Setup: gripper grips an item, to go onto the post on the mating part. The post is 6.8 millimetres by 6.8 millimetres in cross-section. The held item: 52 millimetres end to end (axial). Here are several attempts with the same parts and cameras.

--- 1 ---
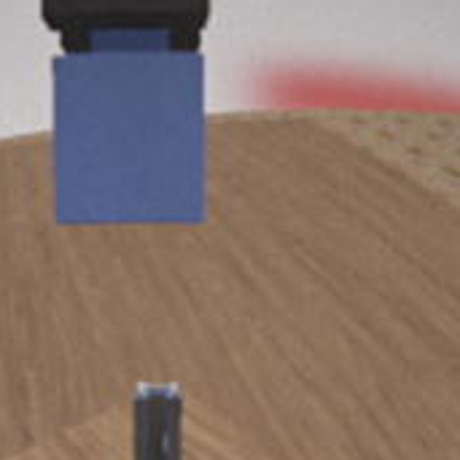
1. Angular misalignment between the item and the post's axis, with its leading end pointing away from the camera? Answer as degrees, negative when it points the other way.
1
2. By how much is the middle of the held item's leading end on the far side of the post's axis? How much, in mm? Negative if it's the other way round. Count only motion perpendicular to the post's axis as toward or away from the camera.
-7.6
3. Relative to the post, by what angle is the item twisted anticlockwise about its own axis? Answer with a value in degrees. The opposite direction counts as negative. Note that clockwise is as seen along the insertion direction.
0
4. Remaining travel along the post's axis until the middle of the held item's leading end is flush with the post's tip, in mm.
23.0 mm

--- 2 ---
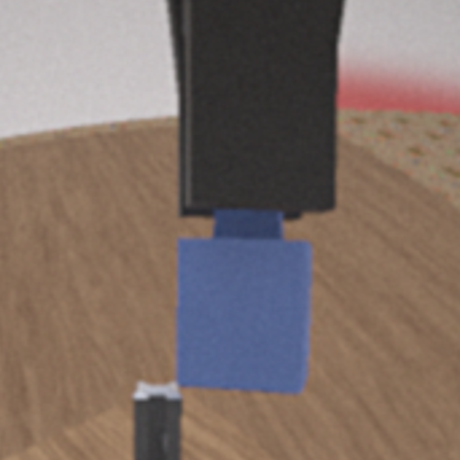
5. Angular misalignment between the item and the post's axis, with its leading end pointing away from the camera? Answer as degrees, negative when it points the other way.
-5
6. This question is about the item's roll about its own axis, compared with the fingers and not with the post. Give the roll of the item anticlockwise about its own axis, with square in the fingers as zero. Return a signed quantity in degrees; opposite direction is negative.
-17
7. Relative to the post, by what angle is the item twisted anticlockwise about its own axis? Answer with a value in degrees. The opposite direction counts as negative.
-16
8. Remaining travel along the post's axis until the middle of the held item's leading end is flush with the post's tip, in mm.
1.0 mm

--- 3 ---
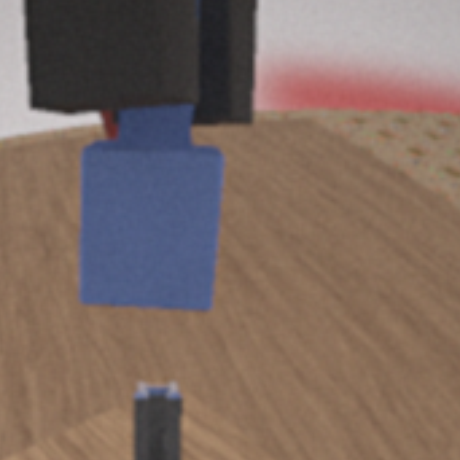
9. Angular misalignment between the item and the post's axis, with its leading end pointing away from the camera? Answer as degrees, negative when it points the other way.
10
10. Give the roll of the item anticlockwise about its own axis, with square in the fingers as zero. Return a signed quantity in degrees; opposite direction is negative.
28
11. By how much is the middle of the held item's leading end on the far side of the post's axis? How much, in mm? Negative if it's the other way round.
0.0
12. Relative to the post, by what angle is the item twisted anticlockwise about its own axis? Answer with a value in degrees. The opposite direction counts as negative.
-1
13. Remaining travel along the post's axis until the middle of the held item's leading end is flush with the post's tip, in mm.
13.7 mm

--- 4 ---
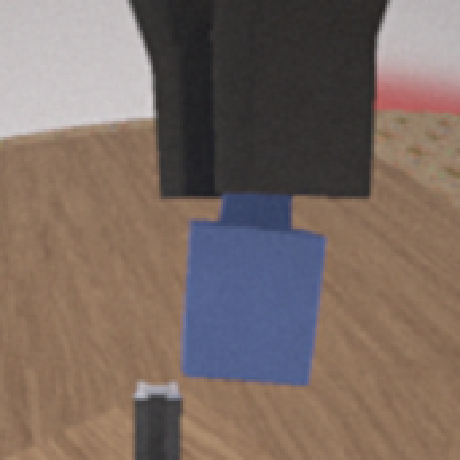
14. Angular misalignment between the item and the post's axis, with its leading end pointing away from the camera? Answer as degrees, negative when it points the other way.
2
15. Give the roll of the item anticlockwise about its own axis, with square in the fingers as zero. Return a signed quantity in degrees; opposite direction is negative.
-24
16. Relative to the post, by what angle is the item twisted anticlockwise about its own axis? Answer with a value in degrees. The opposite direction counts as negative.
-1
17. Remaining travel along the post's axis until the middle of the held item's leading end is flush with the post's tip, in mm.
3.3 mm
